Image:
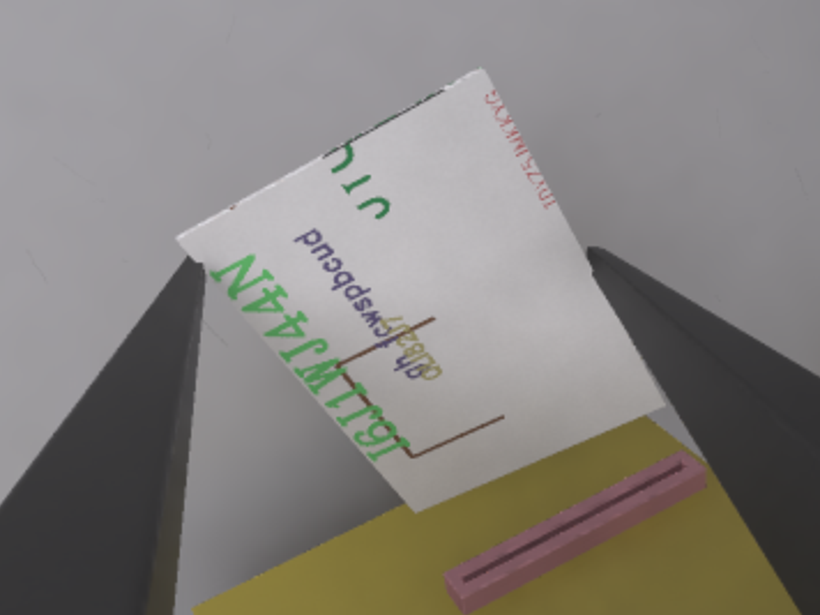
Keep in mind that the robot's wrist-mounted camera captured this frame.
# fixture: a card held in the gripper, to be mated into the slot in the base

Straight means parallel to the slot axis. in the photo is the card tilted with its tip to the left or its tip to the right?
right

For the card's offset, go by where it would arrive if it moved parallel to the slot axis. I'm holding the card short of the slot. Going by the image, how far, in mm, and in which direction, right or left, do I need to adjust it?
7.0 mm, right

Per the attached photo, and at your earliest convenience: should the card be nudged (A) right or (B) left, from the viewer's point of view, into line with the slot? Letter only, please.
A

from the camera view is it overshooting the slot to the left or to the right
to the left

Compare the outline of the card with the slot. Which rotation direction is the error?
Clockwise

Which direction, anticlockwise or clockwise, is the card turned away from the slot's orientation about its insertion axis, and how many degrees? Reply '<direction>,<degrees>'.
clockwise,21

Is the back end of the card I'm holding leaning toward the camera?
Yes.

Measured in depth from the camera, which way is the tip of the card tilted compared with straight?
Away from the camera

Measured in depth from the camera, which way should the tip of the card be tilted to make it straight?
Toward the camera
